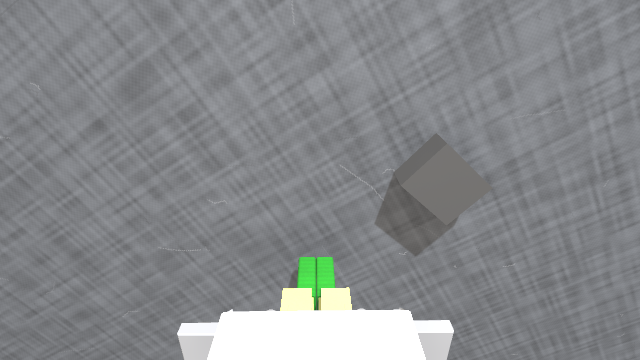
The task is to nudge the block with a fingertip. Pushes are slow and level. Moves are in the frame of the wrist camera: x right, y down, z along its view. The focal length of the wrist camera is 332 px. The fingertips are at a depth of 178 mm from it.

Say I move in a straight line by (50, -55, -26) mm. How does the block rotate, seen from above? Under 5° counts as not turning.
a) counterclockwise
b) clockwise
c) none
b
